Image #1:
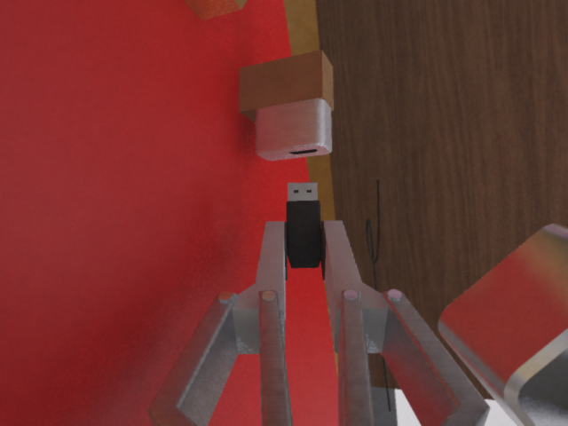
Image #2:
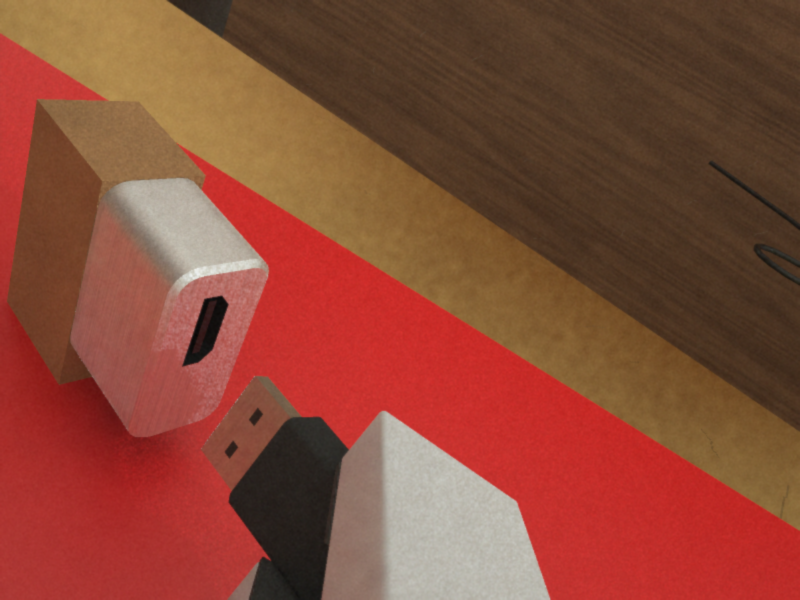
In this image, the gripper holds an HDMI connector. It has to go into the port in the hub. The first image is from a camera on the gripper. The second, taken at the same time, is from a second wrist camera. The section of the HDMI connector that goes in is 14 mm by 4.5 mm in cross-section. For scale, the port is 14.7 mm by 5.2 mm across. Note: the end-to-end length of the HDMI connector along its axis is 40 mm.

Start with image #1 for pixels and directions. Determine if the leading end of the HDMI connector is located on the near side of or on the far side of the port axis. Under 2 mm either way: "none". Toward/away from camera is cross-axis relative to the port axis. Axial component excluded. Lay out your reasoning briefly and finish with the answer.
Image #1: tip at [302, 183], port at [303, 152]
Image #2: tip at [237, 411], port at [206, 330]
Let g be the gap along the axis, d the offset away from image #1's camera, and s the offset to the right in image #1
s ≈ -0.9 mm
In image #1 it looks 15.0 mm out along the axis: 0.96 g + 0.28 d = 15.0
In image #2 it looks -3.6 mm across the axis (right is positive): 0.51 d + 0.86 s = -3.6
Solving: g = 17.2 mm, d = -5.5 mm
Answer: Near side
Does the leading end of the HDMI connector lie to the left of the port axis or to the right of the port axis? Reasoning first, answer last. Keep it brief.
Tip at [302, 183], port at [303, 152]
Gap along the axis ≈ 17.3 mm
Pushed straight in, it lands at [301, 148]
Its miss has a component of 1.8 px left
Scale that way ≈ 2.02 px/mm
Offset = 1.8 / 2.02 = 0.9 mm
Answer: Left
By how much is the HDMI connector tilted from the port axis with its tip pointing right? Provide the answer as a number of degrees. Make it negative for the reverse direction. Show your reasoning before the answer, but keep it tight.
Tip at [302, 183]
30 mm back along its center line: [304, 245]
If it were straight, that would be at [302, 245]
The difference has a component of 1.3 px right
At about 2.13 px/mm, that's 1.3 / 2.13 = 0.6 mm
Its tail end leans asin(0.6 / 30) = 1° that way, so its tip points left
Answer: -1
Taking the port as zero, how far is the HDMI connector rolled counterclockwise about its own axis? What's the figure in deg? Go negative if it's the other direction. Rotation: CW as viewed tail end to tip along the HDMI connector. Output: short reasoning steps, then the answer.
Across its tip, its midline runs from [287, 183] to [316, 183]
Matched to the port, that would run from [288, 184] to [316, 181]
So it's rolled about 22° clockwise
Answer: -22
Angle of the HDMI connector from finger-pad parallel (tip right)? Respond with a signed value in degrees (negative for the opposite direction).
-1
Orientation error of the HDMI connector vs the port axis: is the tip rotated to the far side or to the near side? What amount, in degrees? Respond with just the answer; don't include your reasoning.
0 deg
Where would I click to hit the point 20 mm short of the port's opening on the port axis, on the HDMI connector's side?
[304, 191]
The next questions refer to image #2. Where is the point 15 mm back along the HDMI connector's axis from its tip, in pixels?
[298, 488]
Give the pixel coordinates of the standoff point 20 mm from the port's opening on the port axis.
[276, 419]
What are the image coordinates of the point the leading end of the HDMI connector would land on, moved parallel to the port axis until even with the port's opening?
[177, 332]
